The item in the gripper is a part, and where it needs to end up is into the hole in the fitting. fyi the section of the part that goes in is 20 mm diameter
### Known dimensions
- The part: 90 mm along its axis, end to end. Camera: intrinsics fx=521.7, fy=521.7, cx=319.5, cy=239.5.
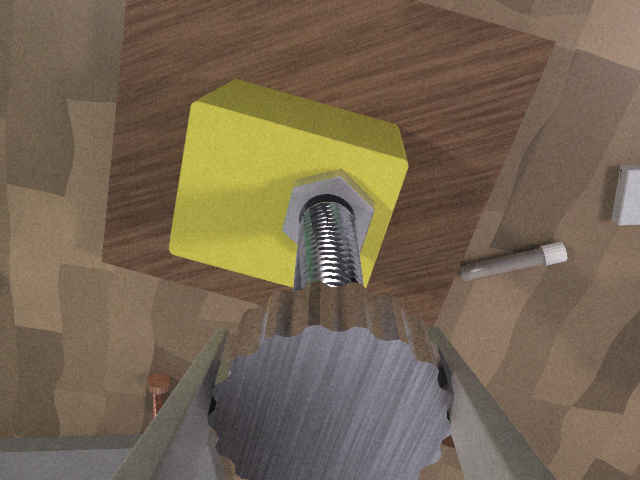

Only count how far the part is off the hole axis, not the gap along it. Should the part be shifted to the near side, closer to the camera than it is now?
No
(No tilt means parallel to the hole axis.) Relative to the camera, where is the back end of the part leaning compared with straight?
Away from the camera
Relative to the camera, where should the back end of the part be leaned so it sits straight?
Toward the camera
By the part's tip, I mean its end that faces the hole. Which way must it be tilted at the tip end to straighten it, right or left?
right
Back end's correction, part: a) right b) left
b
